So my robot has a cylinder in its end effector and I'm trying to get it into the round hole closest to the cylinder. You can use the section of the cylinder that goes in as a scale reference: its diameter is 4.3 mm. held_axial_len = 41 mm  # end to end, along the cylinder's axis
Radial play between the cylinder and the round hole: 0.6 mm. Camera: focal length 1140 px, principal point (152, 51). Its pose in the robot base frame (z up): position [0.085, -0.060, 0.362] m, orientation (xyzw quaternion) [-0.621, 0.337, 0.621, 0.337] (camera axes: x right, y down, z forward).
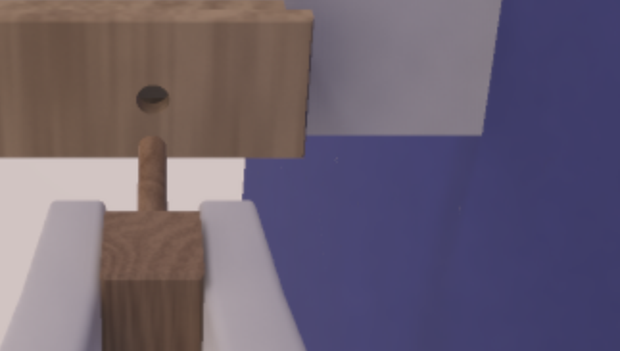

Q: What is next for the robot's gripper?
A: Shift the cylinder 2.7 mm toward the camera. Then slide it straight in.

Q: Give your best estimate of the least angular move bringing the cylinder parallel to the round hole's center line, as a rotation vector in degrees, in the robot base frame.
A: [0, 0, 0]

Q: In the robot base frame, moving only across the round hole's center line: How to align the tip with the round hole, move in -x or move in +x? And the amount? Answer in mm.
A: +x, 2.7 mm

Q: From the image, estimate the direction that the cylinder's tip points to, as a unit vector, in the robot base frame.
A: [-0.12, 0.99, 0.00]
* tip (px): (152, 147)
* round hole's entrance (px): (152, 99)
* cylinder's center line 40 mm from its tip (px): (152, 314)
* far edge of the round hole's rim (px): (152, 114)
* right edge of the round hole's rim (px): (169, 99)
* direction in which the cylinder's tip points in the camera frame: [0.00, -0.44, 0.90]
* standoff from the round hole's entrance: 10.6 mm
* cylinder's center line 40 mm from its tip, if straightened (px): (152, 314)
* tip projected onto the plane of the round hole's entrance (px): (152, 114)
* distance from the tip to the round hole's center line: 2.7 mm
